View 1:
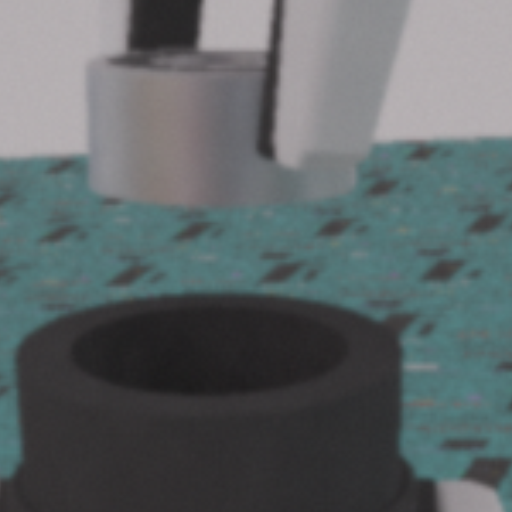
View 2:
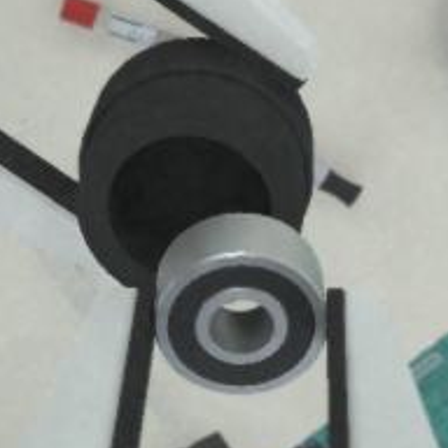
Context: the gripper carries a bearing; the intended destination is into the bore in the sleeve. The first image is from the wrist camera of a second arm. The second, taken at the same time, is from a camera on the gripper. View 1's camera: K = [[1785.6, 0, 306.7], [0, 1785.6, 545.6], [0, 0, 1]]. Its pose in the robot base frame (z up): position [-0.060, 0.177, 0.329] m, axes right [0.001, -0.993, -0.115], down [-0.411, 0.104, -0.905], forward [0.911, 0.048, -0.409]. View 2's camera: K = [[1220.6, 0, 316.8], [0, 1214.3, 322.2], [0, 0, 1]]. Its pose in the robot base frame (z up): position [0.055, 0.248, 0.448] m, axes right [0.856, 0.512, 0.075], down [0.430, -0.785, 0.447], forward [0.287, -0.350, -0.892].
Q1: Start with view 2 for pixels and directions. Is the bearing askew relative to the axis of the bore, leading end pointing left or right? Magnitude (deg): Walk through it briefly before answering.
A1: Leading end at (240, 284)
10 mm back along its center line: (241, 326)
If it were straight, that would be at (236, 323)
The difference has a component of 5.4 px right
At about 7.7 px/mm, that's 5.4 / 7.7 = 0.7 mm
Its rear end leans asin(0.7 / 10) = 4° that way, so its leading end points left
Answer: left, 4 deg
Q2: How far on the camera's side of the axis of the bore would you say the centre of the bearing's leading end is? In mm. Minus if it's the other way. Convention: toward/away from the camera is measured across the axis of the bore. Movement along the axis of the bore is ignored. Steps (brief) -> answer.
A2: View 2: leading end at (240, 284), bore at (190, 211)
View 1: leading end at (221, 184), bore at (209, 347)
Let g be the gap along the axis, d the offset away from view 2's camera, and s the offset to the right in view 2
s ≈ 8.3 mm
In view 2 it looks 8.7 mm out along the axis: 0.46 g + 0.89 d - 0.05 s = 8.7
In view 1 it looks 13.9 mm out along the axis: 0.95 g + 0.1 d + 0.3 s = 13.9
Solving: g = 11.6 mm, d = 4.3 mm
Answer: -4.3
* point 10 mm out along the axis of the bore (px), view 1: (207, 230)
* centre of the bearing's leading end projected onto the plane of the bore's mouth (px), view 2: (243, 244)
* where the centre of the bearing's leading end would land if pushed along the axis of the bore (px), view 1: (224, 314)
